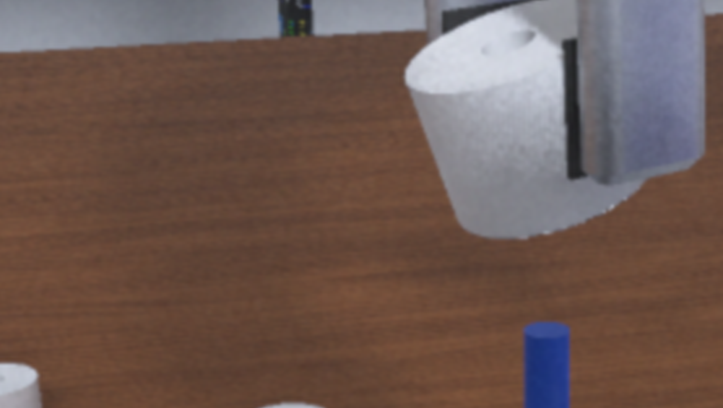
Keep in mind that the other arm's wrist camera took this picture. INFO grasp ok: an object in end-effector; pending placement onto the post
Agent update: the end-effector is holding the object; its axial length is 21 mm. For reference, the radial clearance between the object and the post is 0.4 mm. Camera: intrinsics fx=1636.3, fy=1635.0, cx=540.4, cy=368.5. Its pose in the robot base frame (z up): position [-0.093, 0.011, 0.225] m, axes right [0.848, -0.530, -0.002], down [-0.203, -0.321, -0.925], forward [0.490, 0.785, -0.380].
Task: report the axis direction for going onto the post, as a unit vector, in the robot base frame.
[0.00, 0.00, -1.00]

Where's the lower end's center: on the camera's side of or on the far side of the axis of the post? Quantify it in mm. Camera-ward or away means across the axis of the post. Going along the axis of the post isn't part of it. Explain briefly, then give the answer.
Lower end at (555, 185), post at (546, 329)
Gap along the axis ≈ 23.0 mm
Pushed straight on, it lands at (555, 346)
Its miss has a component of 17.0 px towards the camera
Scale that way ≈ 2.59 px/mm
Offset = 17.0 / 2.59 = 6.6 mm
Answer: camera's side, 6.6 mm

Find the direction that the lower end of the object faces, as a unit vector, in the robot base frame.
[0.33, -0.03, -0.94]

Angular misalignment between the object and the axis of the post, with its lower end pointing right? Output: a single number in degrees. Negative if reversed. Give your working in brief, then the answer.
Lower end at (555, 185)
20 mm back along its center line: (509, 47)
If it were straight, that would be at (556, 34)
The difference has a component of 46.0 px left
At about 7.87 px/mm, that's 46.0 / 7.87 = 5.8 mm
Its rear end leans asin(5.8 / 20) = 17° that way, so its lower end points right
Answer: 17

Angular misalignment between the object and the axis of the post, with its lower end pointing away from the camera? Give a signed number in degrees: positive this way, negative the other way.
9

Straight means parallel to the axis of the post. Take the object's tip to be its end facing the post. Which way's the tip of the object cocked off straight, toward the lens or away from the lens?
Away

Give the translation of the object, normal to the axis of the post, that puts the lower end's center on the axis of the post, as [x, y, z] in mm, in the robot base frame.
[2.4, 6.2, 0.0]

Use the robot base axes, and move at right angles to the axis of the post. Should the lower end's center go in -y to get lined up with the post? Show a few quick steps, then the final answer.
Move right ≈ -1.3 mm, along [0.84, -0.54, 0.00]
Move away from the camera ≈ 6.6 mm, along [0.54, 0.84, 0.00]
y: -1.3 × -0.54 + 6.6 × 0.84 = 6.2 mm
Answer: no

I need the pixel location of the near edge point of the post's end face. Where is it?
(546, 338)

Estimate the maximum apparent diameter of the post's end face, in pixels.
46 px

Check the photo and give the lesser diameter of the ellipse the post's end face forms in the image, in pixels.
16 px

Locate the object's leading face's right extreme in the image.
(656, 157)

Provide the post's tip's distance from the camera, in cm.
23.2 cm

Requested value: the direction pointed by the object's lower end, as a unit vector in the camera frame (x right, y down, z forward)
[0.30, 0.82, 0.49]

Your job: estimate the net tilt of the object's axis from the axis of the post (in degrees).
19°
